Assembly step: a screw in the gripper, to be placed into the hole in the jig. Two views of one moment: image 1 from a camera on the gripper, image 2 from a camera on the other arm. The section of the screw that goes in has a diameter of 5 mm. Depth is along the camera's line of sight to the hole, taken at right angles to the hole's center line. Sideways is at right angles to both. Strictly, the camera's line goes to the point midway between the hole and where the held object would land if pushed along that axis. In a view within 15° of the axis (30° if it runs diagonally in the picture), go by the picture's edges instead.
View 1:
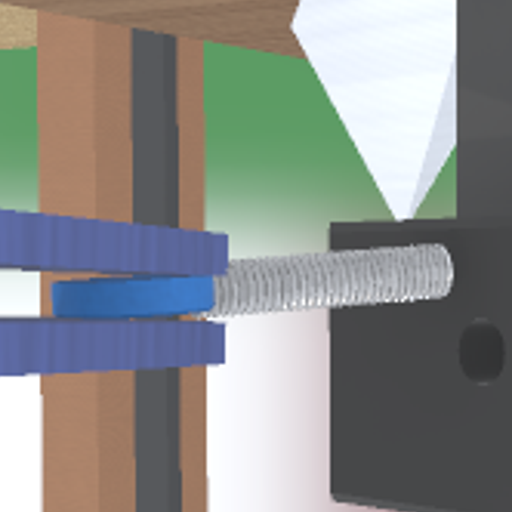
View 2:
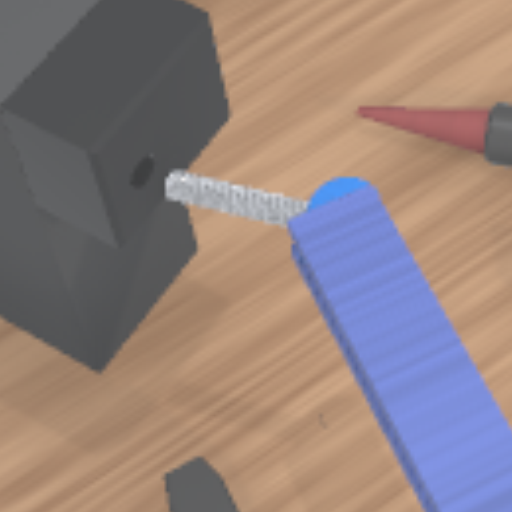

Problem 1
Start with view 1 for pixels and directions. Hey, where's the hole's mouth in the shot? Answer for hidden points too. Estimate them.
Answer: (481, 352)
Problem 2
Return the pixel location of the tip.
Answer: (440, 270)
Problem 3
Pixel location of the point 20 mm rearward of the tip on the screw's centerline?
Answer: (240, 287)
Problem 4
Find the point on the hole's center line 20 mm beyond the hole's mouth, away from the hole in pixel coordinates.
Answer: (306, 360)
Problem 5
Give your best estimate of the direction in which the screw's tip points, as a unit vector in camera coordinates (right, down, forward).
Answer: [0.92, -0.08, 0.39]
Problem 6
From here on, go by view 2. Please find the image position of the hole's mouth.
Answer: (142, 172)
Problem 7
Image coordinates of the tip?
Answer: (171, 184)
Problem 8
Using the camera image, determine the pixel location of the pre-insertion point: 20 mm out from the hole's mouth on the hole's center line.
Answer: (244, 225)
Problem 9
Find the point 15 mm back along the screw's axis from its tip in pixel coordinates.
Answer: (254, 203)
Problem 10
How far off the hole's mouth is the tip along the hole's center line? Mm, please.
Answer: 1.4 mm
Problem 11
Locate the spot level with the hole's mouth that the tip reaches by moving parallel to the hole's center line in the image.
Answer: (164, 180)
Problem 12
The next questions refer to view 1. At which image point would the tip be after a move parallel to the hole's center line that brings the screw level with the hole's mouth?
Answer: (451, 270)
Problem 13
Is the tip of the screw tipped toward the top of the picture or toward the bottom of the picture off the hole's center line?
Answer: Up
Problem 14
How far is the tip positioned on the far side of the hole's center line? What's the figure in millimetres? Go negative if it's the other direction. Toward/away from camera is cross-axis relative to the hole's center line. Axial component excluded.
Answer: 3.7
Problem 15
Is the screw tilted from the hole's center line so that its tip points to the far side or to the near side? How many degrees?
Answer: 12° to the near side
